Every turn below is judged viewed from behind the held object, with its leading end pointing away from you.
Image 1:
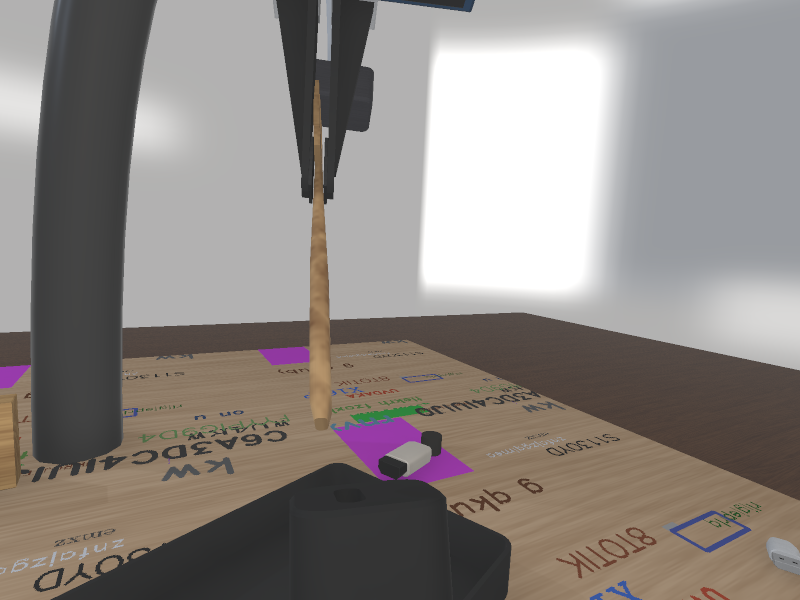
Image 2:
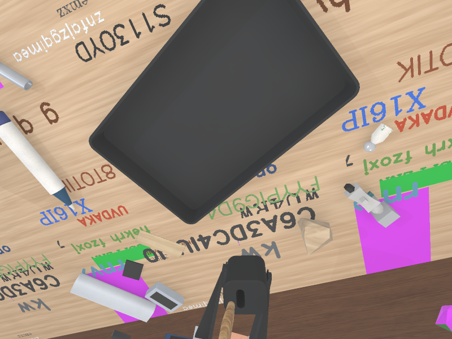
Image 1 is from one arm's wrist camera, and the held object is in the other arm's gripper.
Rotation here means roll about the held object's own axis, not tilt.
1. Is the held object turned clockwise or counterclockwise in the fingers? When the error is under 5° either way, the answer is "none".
none
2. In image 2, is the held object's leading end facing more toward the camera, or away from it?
Away
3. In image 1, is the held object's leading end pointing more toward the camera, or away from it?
Toward
